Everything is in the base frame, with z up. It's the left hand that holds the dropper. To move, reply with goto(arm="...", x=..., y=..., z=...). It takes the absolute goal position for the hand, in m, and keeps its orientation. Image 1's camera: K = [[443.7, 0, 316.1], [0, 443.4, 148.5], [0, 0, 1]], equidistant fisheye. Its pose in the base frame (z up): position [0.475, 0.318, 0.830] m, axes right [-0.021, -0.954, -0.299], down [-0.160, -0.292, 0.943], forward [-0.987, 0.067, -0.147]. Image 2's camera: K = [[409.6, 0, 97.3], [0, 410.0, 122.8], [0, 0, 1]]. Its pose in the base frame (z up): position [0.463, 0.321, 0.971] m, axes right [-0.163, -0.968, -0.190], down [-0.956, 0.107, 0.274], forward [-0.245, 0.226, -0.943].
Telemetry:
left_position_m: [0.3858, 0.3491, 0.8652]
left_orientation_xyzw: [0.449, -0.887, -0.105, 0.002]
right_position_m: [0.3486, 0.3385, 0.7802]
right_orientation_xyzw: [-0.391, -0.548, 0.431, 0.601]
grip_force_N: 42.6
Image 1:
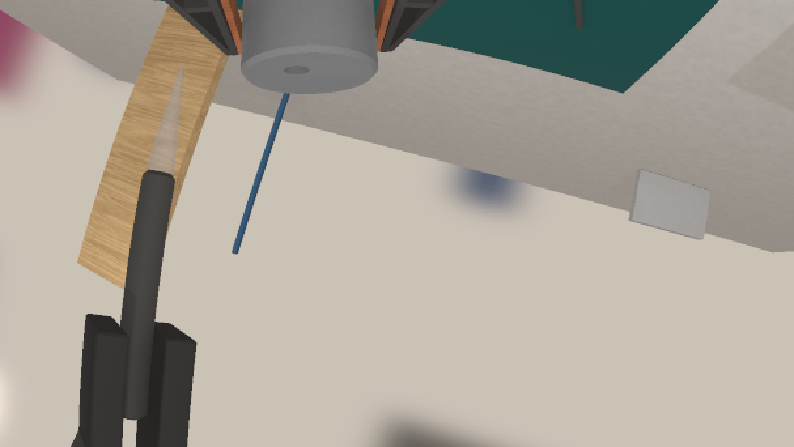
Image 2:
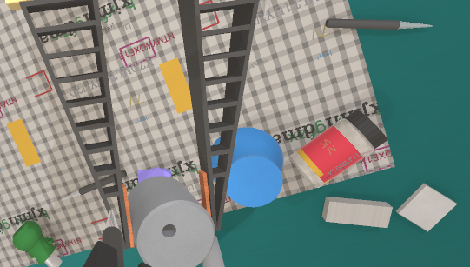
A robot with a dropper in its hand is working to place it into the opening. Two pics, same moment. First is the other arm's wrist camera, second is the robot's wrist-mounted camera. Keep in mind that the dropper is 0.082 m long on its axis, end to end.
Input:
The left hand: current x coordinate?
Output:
0.3858
